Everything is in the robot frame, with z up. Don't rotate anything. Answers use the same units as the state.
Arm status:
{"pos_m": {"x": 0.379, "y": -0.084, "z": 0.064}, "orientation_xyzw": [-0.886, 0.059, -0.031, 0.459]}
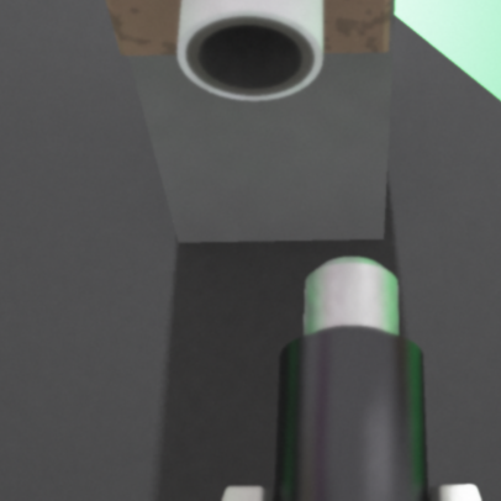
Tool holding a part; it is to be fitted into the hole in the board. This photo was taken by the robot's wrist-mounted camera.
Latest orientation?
[-0.886, 0.059, -0.031, 0.459]
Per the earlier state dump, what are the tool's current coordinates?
{"x": 0.379, "y": -0.084, "z": 0.064}
